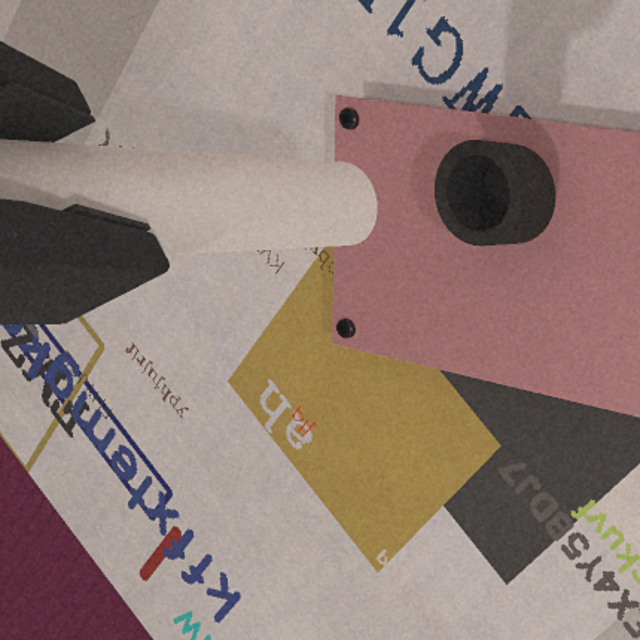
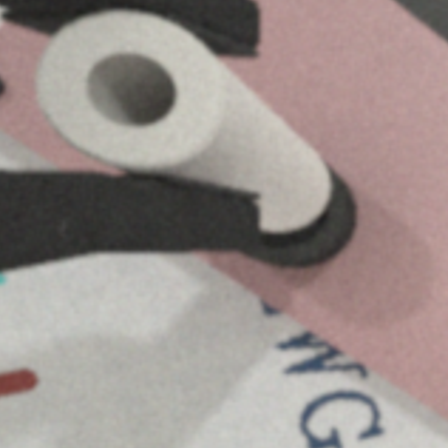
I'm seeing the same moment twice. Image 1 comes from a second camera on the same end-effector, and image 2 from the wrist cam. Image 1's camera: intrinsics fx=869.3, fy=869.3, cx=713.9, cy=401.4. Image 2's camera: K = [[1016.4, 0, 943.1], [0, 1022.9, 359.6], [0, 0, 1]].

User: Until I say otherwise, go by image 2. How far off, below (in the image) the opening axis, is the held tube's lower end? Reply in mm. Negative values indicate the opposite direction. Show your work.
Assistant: Tip at (274, 182), opening at (278, 203)
Gap along the axis ≈ 35.4 mm
Pushed straight in, it lands at (311, 206)
Its miss has a component of 1.1 px toward the bottom of the picture
Scale that way ≈ 5.12 px/mm
Offset = 1.1 / 5.12 = 0.2 mm
Answer: 0.2
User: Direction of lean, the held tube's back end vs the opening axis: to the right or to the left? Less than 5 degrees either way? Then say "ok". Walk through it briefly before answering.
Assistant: Tip at (274, 182)
50 mm back along its center line: (190, 128)
If it were straight, that would be at (190, 128)
The difference has a component of 0.0 px to the right
At about 10.02 px/mm, that's 0.0 / 10.02 = 0.0 mm
Its back end leans asin(0.0 / 50) = 0° that way
Answer: ok
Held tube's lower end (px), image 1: (344, 204)
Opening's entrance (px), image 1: (475, 193)
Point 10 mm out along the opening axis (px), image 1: (447, 192)
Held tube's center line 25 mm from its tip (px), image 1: (233, 203)
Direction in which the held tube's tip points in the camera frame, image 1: [0.36, -0.20, 0.91]
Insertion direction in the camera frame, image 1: [0.36, -0.20, 0.91]
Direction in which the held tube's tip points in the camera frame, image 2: [-0.40, -0.03, 0.92]
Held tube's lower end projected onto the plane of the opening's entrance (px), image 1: (458, 204)
